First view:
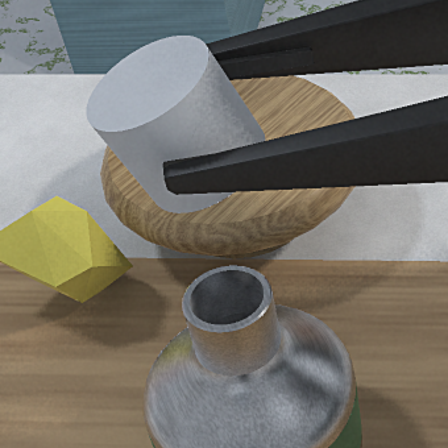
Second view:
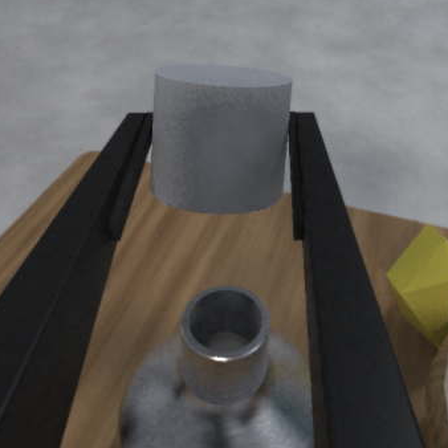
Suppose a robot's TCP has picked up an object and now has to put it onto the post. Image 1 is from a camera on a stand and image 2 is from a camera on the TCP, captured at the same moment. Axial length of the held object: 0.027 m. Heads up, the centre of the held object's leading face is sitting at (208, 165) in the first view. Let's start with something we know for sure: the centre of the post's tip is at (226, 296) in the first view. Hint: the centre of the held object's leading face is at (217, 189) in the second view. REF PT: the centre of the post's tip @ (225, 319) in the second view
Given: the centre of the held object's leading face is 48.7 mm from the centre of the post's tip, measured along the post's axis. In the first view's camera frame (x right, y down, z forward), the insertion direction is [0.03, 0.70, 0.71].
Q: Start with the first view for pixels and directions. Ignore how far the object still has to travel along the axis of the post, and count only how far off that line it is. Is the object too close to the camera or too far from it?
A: Too close

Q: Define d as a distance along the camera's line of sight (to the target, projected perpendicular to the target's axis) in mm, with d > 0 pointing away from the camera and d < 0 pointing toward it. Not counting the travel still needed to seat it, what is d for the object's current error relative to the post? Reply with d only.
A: -2.9
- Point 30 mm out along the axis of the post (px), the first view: (207, 217)
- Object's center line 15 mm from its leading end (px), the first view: (175, 120)
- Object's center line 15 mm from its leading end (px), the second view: (221, 126)
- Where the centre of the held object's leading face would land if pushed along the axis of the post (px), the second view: (215, 330)
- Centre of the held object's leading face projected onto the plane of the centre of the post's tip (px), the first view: (240, 301)

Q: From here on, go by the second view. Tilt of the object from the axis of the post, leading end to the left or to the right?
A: Left

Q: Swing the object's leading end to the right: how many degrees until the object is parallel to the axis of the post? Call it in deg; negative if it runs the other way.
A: 3
